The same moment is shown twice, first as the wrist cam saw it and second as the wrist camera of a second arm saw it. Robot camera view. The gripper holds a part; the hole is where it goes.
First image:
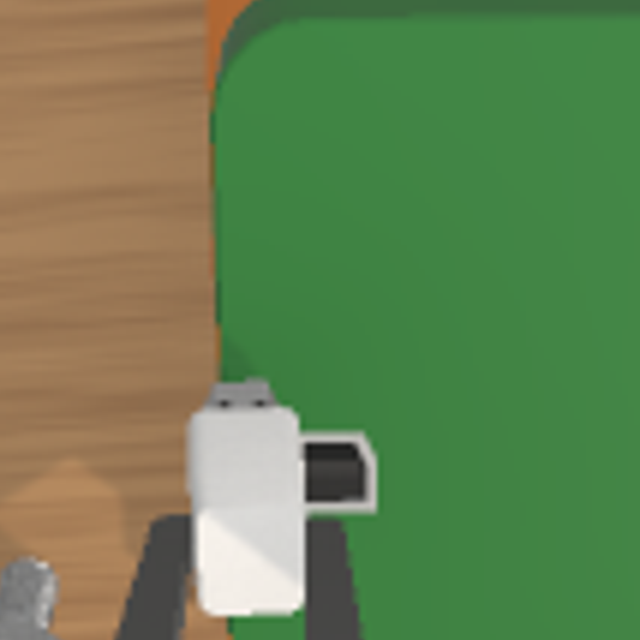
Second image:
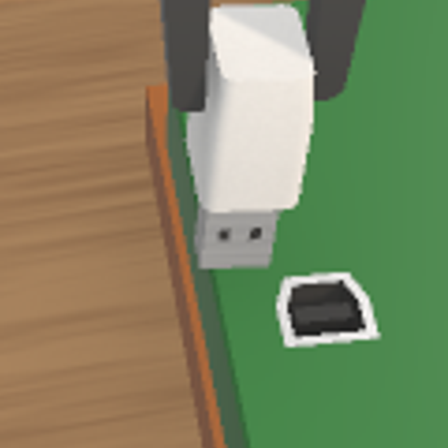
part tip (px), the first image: (241, 410)
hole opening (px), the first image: (330, 472)
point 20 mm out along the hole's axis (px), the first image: (330, 573)
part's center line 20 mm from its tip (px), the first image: (247, 503)
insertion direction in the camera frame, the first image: [0.00, -0.36, 0.93]
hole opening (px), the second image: (323, 308)
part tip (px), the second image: (229, 245)
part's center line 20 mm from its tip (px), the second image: (248, 118)
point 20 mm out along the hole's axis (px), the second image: (338, 188)
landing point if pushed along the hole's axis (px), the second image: (228, 257)
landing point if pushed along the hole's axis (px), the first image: (242, 401)

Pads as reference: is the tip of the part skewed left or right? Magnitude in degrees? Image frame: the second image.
4.1° left

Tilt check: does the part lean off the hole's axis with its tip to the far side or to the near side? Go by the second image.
near side

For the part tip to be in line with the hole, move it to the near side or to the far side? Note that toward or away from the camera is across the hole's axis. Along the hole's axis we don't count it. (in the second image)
near side

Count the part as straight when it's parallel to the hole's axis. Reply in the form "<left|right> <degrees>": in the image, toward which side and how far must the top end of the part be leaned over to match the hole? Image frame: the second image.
left 3.5

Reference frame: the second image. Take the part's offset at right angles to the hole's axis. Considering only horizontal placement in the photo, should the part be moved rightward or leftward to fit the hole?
It should be moved rightward.

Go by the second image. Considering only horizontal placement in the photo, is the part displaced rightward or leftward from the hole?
It's displaced leftward.
